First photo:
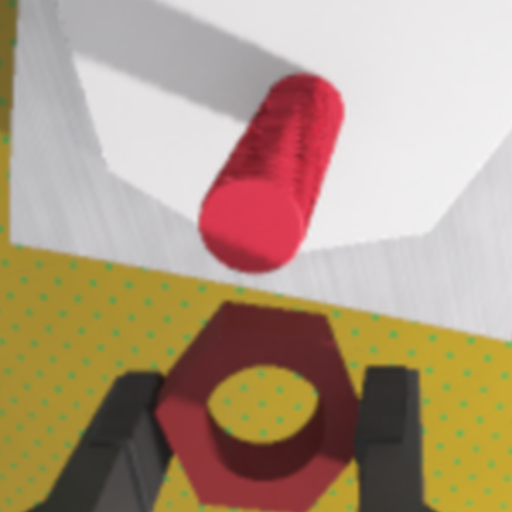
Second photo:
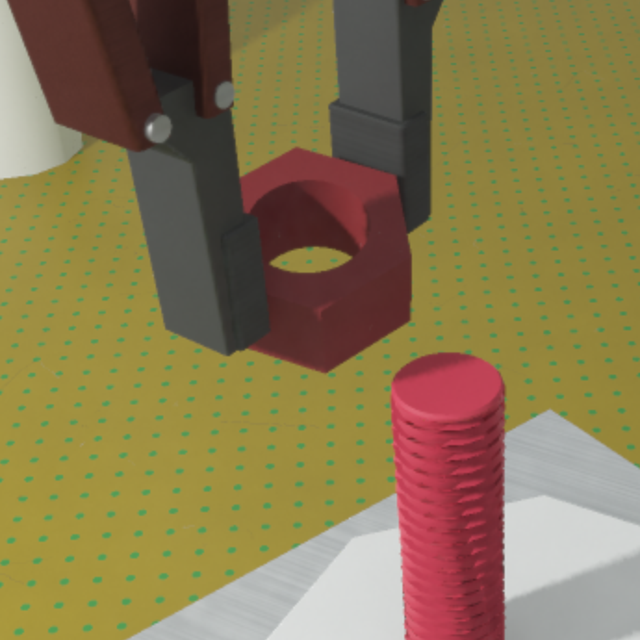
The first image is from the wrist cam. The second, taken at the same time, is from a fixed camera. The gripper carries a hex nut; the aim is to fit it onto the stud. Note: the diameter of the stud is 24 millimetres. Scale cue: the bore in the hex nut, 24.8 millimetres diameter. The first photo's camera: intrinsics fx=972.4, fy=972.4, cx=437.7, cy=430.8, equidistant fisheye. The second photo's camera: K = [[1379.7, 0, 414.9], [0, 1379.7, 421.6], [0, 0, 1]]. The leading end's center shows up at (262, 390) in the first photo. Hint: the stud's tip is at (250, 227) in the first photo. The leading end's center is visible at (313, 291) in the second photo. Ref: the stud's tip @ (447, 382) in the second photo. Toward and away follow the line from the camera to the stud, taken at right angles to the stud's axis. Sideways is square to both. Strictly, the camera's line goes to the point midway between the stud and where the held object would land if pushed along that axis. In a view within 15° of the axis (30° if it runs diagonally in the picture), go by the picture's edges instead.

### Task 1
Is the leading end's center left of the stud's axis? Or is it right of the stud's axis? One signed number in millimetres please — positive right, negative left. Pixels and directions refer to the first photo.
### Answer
+14.4
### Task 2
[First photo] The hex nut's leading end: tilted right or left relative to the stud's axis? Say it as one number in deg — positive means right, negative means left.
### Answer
-6
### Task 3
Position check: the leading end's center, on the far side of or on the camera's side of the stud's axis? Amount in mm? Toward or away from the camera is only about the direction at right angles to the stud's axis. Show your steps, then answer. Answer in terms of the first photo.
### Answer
The first photo: leading end at (262, 390), stud at (250, 227)
The second photo: leading end at (313, 291), stud at (447, 382)
Let g be the gap along the axis, d the offset away from the first photo's camera, and s the offset to the right in the first photo
s ≈ 14.4 mm
In the first photo it looks 31.5 mm out along the axis: 0.45 g + 0.89 d - 0.07 s = 31.5
In the second photo it looks 20.2 mm out along the axis: 0.81 g + 0.52 d - 0.28 s = 20.2
Solving: g = 9.6 mm, d = 31.7 mm
=> far side, 31.7 mm
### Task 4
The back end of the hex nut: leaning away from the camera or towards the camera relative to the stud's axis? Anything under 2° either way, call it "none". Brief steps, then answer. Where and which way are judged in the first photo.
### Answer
Leading end at (262, 390)
20 mm back along its center line: (264, 424)
If it were straight, that would be at (246, 445)
The difference has a component of 22.6 px towards the camera
At about 3.89 px/mm, that's 22.6 / 3.89 = 5.8 mm
Its back end leans asin(5.8 / 20) = 17° that way, so its leading end points away from the camera
=> towards
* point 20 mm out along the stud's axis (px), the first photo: (231, 270)
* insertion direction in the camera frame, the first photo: [0.02, -0.59, 0.80]
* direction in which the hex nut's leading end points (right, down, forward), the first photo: [-0.19, -0.38, 0.90]
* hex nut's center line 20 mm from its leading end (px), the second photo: (308, 226)
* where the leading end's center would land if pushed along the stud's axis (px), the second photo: (317, 330)
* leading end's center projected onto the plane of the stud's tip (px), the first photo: (269, 365)
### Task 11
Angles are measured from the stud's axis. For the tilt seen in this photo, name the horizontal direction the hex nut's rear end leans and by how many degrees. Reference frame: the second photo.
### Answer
Right, 2°
